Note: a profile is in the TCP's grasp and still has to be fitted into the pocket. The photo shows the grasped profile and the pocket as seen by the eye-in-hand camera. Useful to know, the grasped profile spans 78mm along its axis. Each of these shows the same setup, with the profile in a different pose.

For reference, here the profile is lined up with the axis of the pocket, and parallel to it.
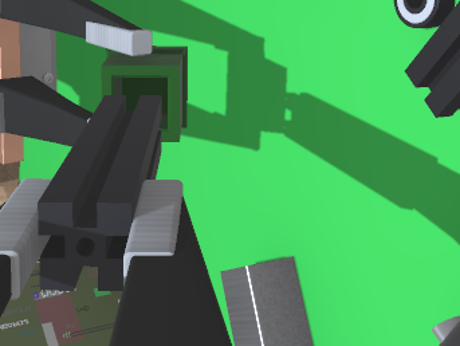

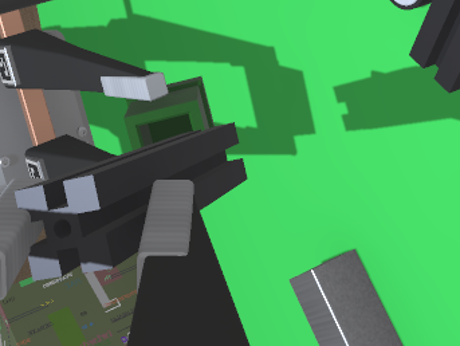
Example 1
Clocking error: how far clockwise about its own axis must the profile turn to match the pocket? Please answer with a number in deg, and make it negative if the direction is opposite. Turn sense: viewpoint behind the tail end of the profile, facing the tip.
1

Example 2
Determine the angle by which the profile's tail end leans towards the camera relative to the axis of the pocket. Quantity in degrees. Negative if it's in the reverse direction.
7

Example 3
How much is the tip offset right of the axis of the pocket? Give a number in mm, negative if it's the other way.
13
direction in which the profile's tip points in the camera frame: [0.32, 0.00, 0.95]

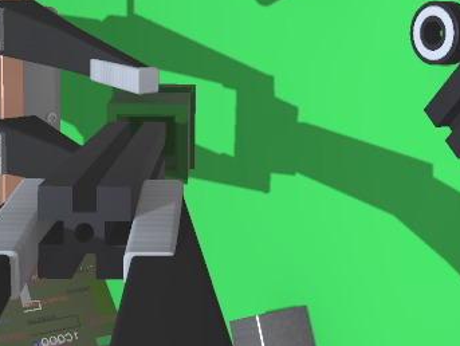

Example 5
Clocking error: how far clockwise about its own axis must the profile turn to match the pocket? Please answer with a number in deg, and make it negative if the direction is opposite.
0

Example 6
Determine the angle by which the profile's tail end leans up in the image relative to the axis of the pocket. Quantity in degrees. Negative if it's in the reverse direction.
4

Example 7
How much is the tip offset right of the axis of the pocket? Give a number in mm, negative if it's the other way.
-2
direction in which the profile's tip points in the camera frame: [0.01, -0.02, 1.00]

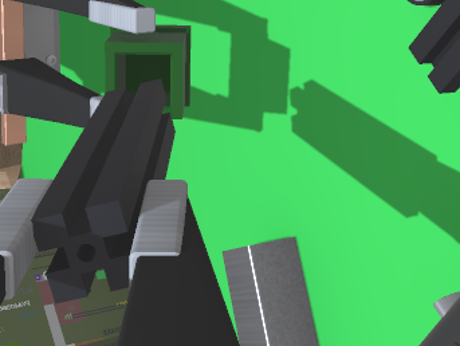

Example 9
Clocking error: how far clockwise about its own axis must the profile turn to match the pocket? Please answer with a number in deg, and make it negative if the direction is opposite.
15

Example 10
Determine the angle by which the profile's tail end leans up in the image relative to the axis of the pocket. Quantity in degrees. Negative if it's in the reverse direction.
-2

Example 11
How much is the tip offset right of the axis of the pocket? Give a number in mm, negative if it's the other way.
1
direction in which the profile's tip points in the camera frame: [0.02, -0.20, 0.98]

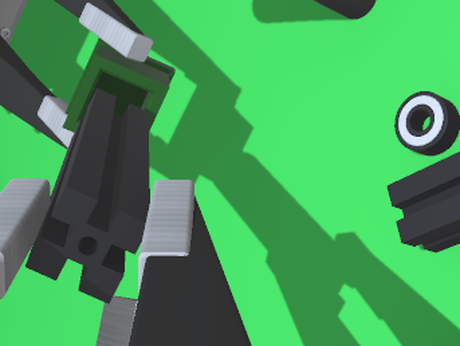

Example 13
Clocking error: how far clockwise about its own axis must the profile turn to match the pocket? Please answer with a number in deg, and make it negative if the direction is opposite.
-3

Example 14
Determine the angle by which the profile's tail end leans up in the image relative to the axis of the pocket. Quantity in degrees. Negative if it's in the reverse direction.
-1

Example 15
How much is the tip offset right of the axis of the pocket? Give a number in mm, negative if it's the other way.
-1
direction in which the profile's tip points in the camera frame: [-0.08, -0.14, 0.99]

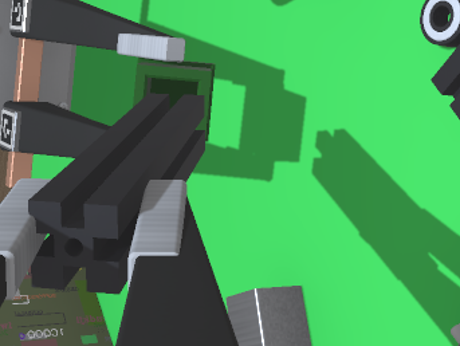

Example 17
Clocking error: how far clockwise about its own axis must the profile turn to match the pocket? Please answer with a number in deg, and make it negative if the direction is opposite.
5

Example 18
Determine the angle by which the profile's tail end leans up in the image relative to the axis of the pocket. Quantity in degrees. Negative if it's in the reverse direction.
-9

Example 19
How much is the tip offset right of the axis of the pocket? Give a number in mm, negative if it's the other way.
3
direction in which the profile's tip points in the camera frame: [0.17, -0.15, 0.97]
